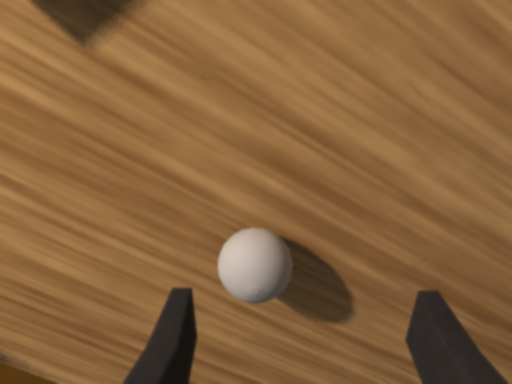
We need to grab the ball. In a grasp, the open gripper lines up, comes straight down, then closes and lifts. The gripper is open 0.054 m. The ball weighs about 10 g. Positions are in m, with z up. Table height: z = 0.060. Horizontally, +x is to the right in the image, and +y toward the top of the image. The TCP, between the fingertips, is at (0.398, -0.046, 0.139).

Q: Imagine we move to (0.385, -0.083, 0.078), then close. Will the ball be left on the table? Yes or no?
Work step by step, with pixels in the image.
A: Open fingertips: (192, 269) and (317, 271)
Their height above the table: 0.018 m
Way in: clear.
The fingers overlap it by 0.014 m from their tips.
Width at the pads: 0.031 m
Once gripped, the pads press on it about 10° from head-on.
Weight: about 10 g
Center of mass: (255, 264), 0.001 m horizontally from the middle of where it's gripped
The pads can hold that.
Answer: No
